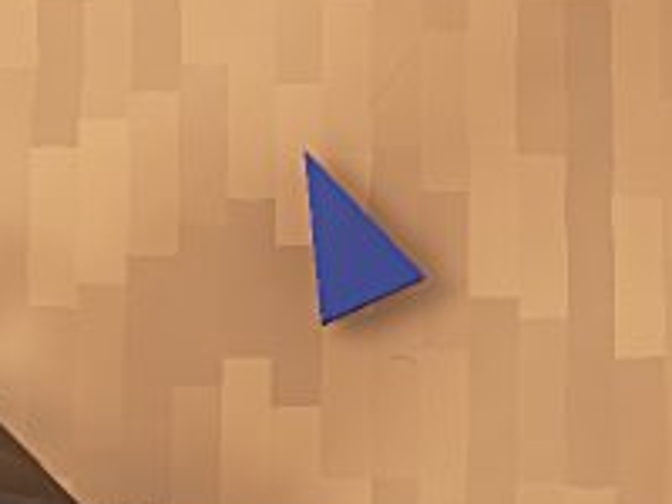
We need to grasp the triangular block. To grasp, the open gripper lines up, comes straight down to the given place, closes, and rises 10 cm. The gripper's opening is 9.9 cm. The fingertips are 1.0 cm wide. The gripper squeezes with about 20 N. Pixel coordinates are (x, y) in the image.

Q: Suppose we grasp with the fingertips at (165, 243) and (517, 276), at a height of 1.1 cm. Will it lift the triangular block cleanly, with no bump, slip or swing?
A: Yes.
